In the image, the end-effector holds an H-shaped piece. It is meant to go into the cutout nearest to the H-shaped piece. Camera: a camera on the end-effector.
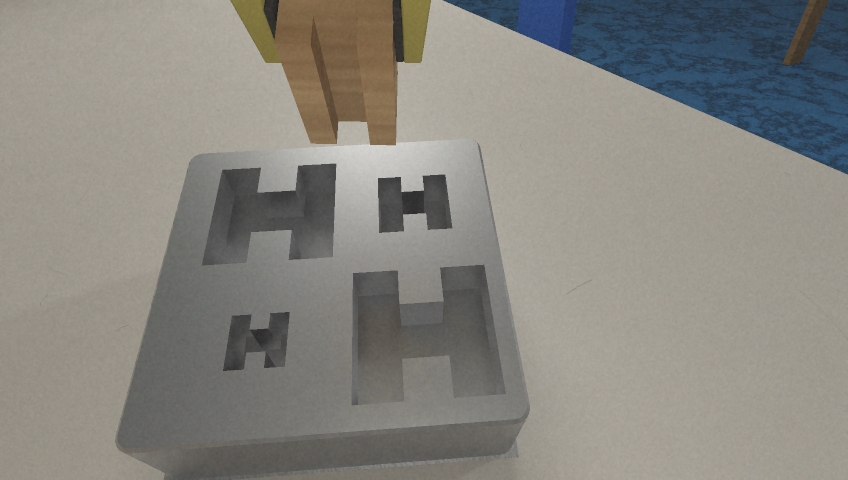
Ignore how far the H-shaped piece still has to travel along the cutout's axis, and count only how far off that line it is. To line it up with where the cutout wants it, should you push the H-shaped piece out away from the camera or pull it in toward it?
Pull in
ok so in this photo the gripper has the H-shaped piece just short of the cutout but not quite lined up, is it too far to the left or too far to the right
too far to the left
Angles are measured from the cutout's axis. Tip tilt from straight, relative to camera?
18° away from the camera.
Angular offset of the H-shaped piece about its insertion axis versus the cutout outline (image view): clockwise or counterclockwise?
clockwise
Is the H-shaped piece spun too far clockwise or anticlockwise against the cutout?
clockwise
